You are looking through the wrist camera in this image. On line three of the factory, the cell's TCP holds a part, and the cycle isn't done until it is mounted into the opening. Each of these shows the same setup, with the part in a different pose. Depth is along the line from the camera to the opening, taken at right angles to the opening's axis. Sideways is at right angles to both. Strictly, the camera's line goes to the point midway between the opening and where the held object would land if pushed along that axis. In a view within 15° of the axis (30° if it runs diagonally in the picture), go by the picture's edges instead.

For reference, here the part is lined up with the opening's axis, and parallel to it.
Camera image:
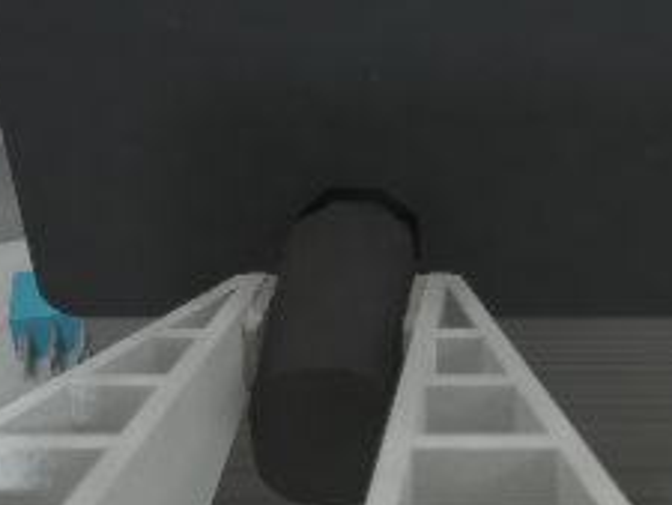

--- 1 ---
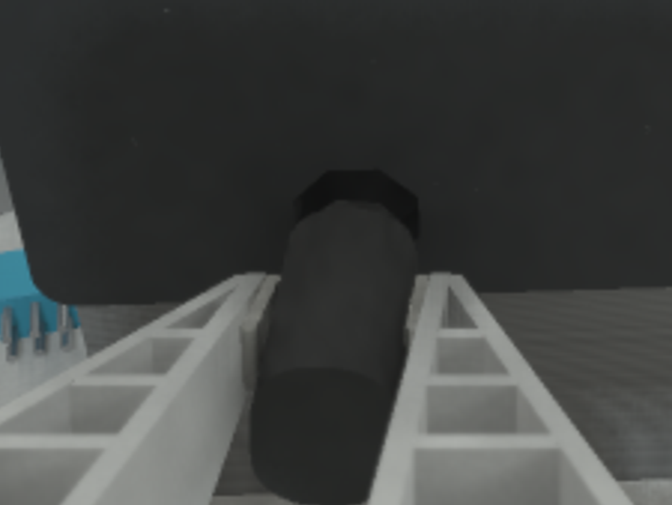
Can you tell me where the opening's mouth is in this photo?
x=357, y=218
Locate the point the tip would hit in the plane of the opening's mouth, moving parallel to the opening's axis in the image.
x=357, y=233

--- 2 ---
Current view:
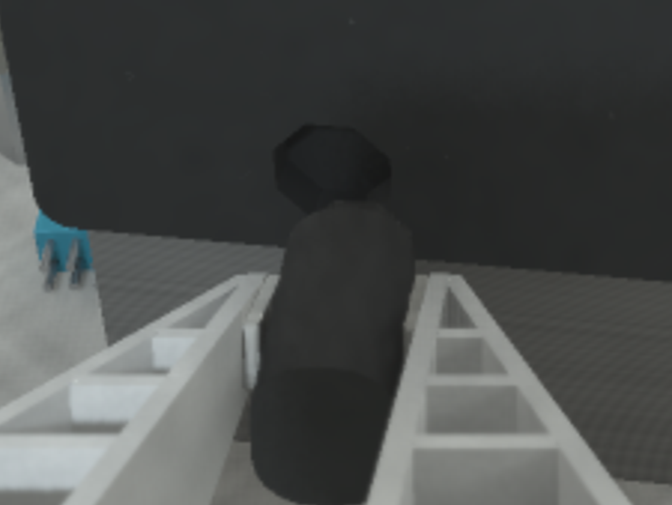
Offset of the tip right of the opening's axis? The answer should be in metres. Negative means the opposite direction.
0.006
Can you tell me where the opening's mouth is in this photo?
x=332, y=174
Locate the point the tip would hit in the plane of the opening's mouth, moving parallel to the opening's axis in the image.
x=372, y=190

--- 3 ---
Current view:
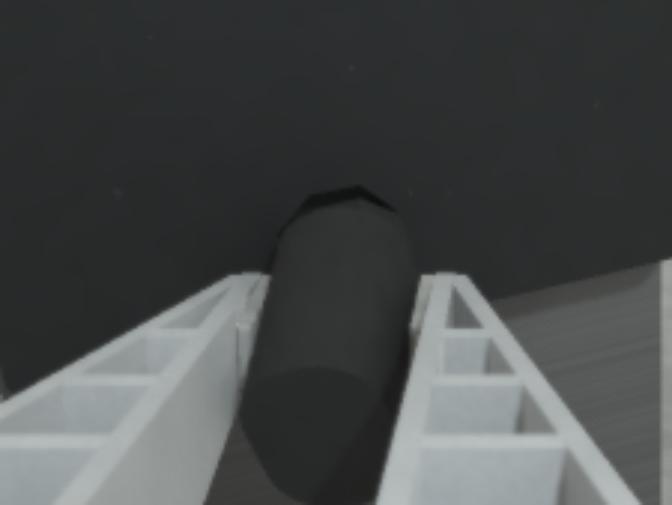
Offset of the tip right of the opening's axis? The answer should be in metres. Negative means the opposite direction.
0.002
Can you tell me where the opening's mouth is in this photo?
x=339, y=244
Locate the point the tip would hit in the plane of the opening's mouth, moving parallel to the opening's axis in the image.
x=350, y=232

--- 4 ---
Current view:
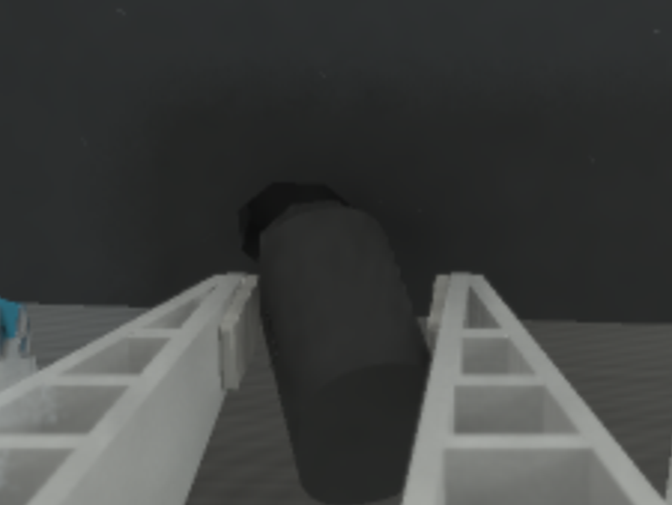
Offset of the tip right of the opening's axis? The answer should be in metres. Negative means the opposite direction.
0.002
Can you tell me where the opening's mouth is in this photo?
x=300, y=232
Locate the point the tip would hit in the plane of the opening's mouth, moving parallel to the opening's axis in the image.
x=314, y=232
